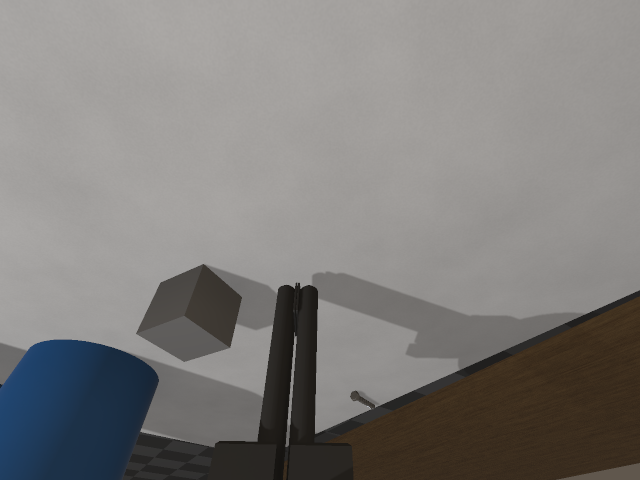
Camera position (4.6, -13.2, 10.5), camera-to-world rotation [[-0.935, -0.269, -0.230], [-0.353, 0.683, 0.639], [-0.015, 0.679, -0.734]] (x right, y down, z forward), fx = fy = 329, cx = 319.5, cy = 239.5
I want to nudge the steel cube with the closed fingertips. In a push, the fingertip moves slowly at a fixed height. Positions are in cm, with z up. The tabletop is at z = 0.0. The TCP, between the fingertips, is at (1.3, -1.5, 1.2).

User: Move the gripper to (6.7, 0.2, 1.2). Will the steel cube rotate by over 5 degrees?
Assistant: Yes

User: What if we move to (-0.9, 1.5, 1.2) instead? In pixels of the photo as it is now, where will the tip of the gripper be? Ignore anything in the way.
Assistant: (320, 338)

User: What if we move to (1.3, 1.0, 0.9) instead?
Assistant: (283, 318)

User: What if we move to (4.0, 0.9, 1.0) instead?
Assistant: (231, 309)
